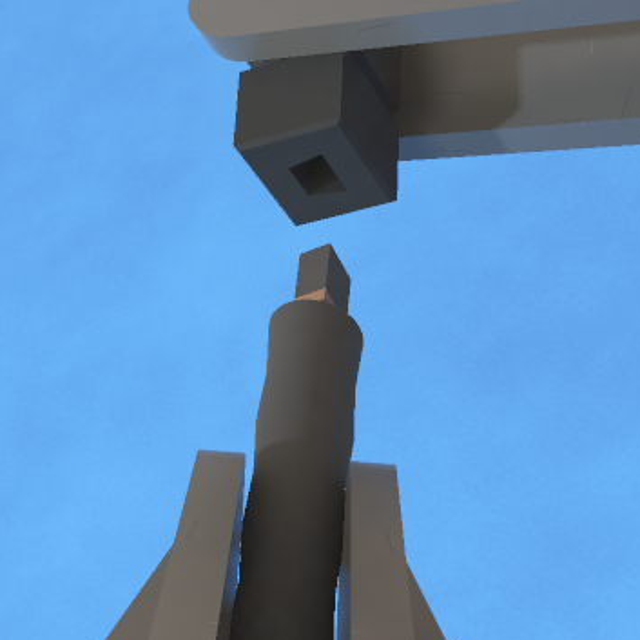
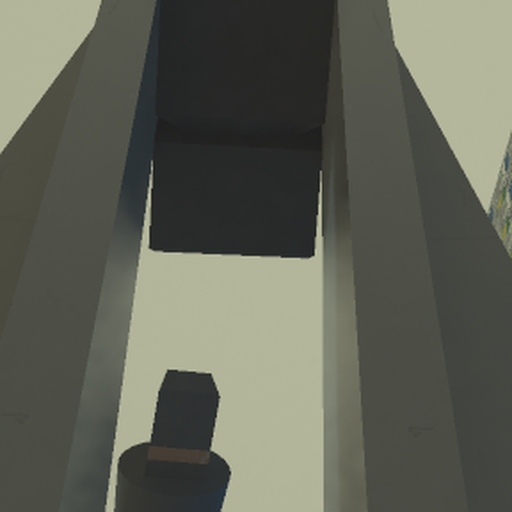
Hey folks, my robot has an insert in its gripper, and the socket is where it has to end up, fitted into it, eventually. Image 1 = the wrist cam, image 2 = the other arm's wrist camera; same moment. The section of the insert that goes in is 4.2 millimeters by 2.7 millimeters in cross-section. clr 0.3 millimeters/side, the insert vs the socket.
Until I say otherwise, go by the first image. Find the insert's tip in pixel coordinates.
(324, 263)

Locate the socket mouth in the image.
(316, 177)

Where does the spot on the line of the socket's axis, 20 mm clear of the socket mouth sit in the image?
(305, 386)

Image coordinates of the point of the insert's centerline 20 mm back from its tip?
(300, 477)

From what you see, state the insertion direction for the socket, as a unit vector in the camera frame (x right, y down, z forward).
[0.00, -0.88, 0.48]

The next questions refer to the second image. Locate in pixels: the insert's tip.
(189, 381)

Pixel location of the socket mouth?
(233, 227)

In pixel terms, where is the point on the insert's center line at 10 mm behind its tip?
(168, 503)

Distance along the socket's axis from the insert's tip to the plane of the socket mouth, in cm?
1.08 cm

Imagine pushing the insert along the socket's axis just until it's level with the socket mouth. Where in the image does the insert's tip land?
(197, 240)

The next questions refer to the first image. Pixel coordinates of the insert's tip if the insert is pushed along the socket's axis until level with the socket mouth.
(330, 152)

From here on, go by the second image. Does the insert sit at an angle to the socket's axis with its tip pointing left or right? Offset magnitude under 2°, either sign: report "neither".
Right

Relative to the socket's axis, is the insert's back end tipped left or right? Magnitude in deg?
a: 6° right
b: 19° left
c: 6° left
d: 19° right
c

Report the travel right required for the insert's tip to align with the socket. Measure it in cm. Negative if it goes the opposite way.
0.24

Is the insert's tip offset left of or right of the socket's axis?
Left

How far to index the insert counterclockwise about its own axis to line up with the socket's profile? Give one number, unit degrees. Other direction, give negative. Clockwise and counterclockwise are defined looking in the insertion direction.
3

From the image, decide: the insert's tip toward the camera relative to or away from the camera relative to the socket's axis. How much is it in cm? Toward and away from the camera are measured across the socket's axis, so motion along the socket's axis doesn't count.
0.23 cm toward

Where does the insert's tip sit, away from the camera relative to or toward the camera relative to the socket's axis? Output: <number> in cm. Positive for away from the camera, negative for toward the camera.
-0.23

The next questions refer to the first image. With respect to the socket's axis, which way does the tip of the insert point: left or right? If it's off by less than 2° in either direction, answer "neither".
Right

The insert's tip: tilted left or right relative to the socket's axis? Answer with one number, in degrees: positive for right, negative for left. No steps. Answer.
3
